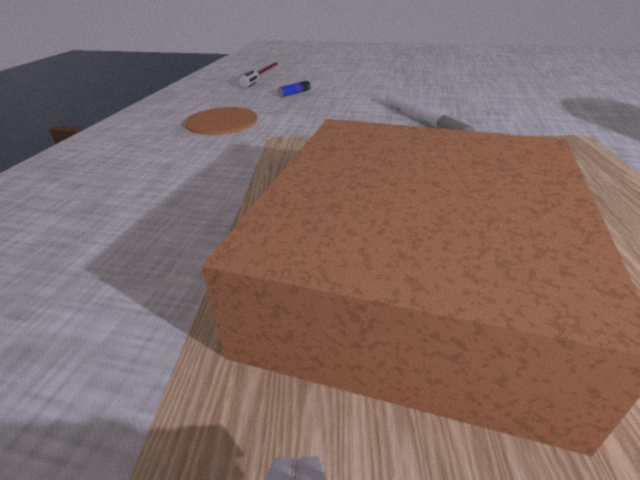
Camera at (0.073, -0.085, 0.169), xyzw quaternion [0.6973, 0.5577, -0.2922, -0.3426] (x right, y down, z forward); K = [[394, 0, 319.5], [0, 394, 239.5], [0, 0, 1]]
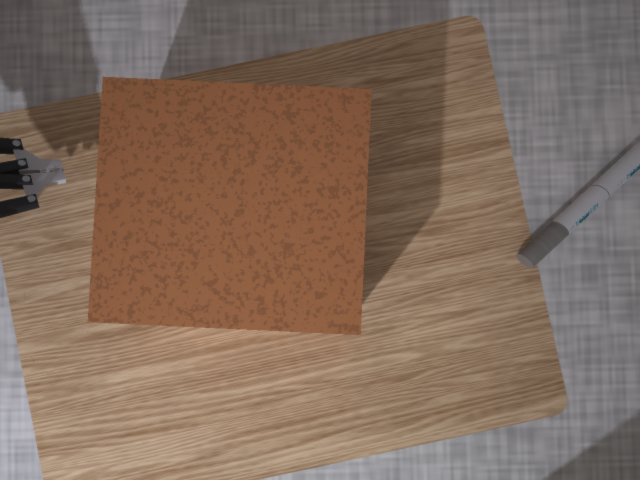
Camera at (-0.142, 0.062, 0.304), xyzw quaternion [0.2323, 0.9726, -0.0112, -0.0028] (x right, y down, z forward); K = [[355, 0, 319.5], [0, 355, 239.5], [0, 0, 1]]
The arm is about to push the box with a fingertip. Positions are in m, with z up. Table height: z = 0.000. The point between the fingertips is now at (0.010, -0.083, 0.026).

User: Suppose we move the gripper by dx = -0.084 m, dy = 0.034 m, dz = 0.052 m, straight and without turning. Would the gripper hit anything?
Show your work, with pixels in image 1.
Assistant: Path of the gripper's tip: (297, 470) to (335, 203)
Height above the table: 0.026 m to 0.078 m
After 0.052 m, a finger hits the box at (337, 307).
Answer: Yes.

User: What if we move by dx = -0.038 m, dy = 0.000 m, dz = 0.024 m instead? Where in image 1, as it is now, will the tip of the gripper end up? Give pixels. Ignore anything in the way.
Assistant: (277, 340)

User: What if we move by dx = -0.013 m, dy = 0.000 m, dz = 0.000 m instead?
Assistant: (291, 433)

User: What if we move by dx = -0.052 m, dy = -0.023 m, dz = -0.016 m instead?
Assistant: (232, 381)
